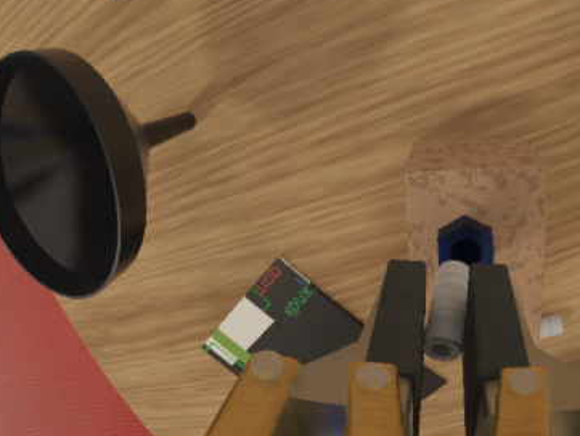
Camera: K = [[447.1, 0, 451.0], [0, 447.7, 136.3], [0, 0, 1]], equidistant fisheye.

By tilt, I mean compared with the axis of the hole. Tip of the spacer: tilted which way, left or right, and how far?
8° to the right
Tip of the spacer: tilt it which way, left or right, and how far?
8° to the left
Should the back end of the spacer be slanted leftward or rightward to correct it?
It should be slanted rightward.
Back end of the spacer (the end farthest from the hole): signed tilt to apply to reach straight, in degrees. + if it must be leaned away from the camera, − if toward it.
-12°
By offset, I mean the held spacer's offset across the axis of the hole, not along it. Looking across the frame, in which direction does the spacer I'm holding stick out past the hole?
To the left.
